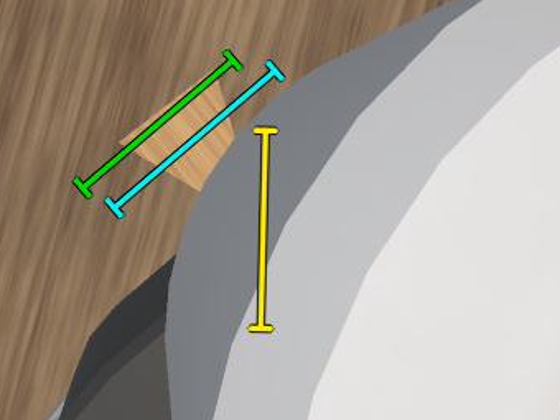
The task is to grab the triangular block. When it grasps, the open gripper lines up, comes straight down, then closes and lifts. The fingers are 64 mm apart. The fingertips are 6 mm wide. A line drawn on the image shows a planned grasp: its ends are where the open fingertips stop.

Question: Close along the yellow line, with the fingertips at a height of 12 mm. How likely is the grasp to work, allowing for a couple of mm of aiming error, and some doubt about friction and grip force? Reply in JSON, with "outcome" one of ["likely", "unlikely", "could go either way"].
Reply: {"outcome": "unlikely"}
